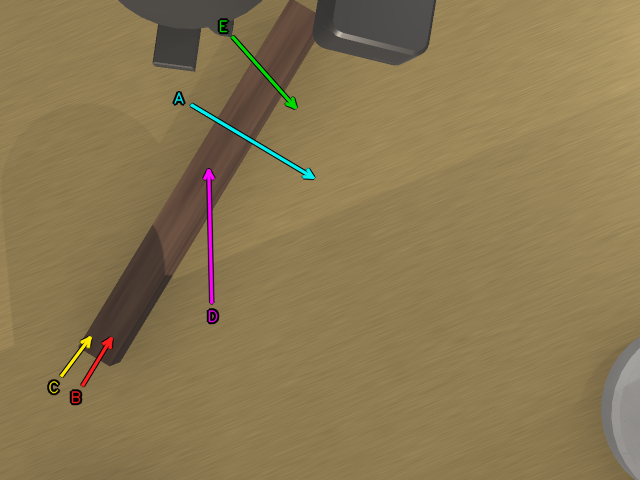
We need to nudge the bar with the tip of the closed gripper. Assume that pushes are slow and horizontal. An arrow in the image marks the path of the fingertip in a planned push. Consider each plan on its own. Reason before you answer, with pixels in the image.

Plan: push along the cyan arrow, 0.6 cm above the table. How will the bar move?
Center of mass: (203, 183)
Path: (191, 105) to (312, 177)
Looking along the push, its line passes 3.1 cm left of the center of mass.
Pushing on the left turns it clockwise.
Answer: It slides, and turns clockwise by about 35° (seen from above).

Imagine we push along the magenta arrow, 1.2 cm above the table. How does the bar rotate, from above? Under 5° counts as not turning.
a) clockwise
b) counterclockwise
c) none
Center of mass: (203, 183)
Path: (211, 302) to (208, 170)
Looking along the push, its line passes 0.3 cm right of the center of mass.
That leaves almost no lever to turn it.
Answer: c

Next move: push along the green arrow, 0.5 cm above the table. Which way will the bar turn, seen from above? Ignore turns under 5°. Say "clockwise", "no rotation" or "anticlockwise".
Center of mass: (203, 183)
Path: (232, 37) to (295, 107)
Looking along the push, its line passes 6.0 cm left of the center of mass.
Pushing on the left turns it clockwise.
Answer: clockwise
